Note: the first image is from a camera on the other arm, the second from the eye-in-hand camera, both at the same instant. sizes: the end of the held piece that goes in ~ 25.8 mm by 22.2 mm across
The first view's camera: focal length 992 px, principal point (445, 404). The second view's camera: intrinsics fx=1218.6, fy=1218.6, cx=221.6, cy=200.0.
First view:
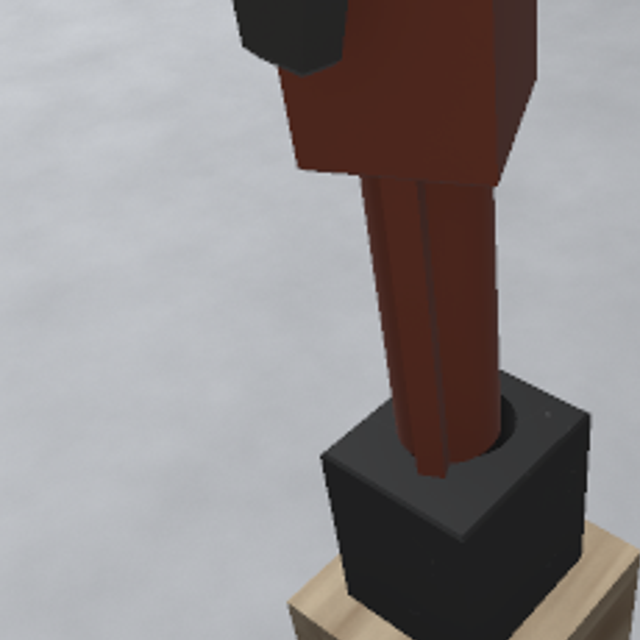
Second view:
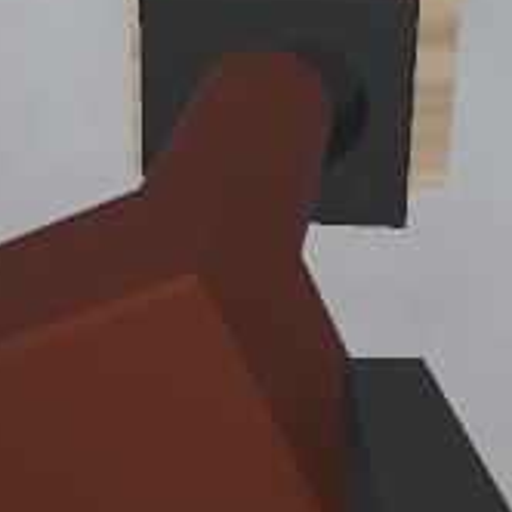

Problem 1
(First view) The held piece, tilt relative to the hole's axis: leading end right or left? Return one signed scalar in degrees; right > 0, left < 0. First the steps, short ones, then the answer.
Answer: Leading end at (448, 423)
50 mm back along its center line: (431, 230)
If it were straight, that would be at (434, 221)
The difference has a component of 3.2 px left
At about 5.7 px/mm, that's 3.2 / 5.7 = 0.6 mm
Its tail end leans asin(0.6 / 50) = 1° that way, so its leading end points right
Answer: 1
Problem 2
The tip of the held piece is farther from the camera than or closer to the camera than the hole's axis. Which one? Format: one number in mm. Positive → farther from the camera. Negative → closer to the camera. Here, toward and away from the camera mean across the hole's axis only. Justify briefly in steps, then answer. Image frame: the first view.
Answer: The first view: leading end at (448, 423), hole at (464, 420)
The second view: leading end at (262, 115), hole at (298, 108)
Let g be the gap along the axis, d the offset away from the first view's camera, and s the offset to the right in the first view
s ≈ -3.5 mm
In the first view it looks -0.5 mm out along the axis: 0.72 g + 0.7 d + 0.01 s = -0.5
In the second view it looks 2.1 mm out along the axis: 0.29 g - 0.73 d + 0.62 s = 2.1
Solving: g = 3.6 mm, d = -4.4 mm
Answer: -4.4
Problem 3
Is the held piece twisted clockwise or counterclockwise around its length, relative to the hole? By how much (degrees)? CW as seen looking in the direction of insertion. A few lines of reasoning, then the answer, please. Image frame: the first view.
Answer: Across its leading end, its midline runs from (398, 416) to (499, 430)
Matched to the hole, that would run from (409, 401) to (490, 446)
So it's rolled about 26° counterclockwise
Answer: counterclockwise, 26 degrees
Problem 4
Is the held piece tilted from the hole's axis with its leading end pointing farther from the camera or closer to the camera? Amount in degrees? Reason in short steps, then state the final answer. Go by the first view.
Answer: If it were straight, the held piece would be seen about 46° from end-on
It's seen about 42° from end-on
Its tail end leans 46 - 42 = 4° closer to the camera, so its leading end points farther from the camera
Answer: farther, 4 degrees
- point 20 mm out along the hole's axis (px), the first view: (460, 349)
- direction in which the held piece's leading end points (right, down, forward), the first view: [0.06, 0.69, 0.72]
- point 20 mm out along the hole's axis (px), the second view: (292, 146)
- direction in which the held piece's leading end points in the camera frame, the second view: [0.16, -0.38, 0.91]
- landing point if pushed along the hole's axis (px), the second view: (264, 109)
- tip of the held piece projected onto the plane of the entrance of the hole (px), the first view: (449, 435)
